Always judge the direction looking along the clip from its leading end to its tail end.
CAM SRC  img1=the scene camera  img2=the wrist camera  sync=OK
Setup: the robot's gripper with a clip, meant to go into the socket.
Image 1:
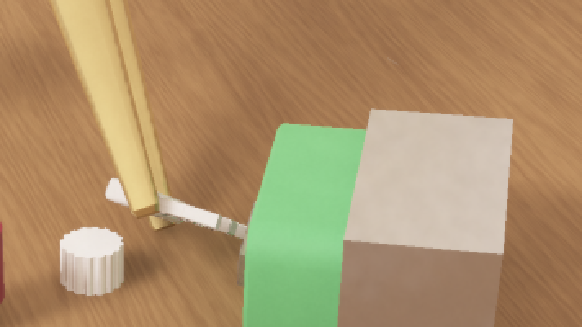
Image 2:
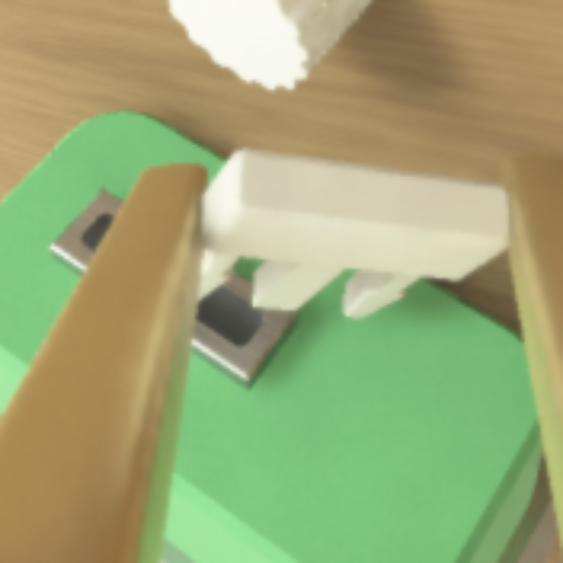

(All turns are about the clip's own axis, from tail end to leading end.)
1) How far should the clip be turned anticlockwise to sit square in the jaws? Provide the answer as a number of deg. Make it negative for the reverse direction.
-2.2

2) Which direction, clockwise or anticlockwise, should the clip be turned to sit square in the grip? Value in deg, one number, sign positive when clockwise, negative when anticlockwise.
2.2
